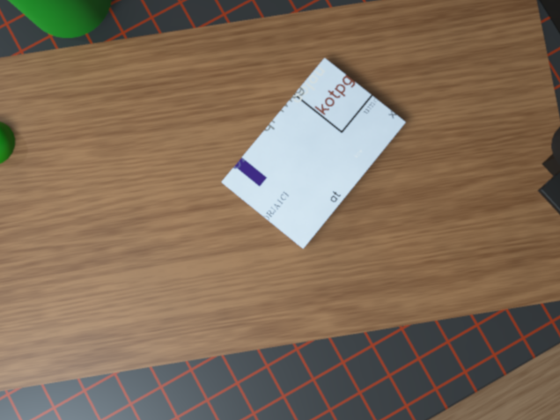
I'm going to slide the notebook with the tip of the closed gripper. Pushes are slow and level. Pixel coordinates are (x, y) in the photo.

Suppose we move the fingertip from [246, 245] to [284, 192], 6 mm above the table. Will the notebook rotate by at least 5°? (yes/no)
no

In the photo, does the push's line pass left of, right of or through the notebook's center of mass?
Through it

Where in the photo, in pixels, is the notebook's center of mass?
[314, 153]

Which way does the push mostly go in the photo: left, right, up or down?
up
